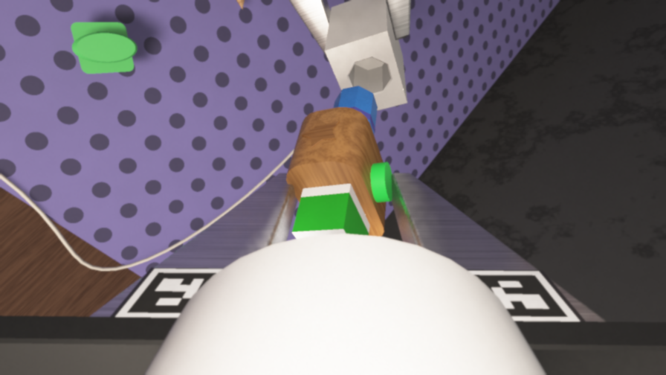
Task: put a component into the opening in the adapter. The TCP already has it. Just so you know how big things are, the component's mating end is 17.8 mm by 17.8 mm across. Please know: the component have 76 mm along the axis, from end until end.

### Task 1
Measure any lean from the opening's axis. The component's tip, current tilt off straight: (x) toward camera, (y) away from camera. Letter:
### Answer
x
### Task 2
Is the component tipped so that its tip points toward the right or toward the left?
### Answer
Its tip points toward the right.
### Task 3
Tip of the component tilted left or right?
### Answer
Right
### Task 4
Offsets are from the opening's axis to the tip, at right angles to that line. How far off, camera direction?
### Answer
2.0 mm too far from the camera.
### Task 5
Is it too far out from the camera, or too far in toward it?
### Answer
Too far out from the camera, 2.0 mm.
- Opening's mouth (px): (369, 77)
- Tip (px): (356, 102)
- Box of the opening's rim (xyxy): [349, 58, 390, 94]
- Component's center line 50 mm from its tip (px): (341, 189)
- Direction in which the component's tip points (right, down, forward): [0.15, -0.78, 0.61]
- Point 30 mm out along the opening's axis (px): (369, 118)
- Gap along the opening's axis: 16.7 mm
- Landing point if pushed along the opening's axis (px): (357, 81)
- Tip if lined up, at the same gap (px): (369, 99)
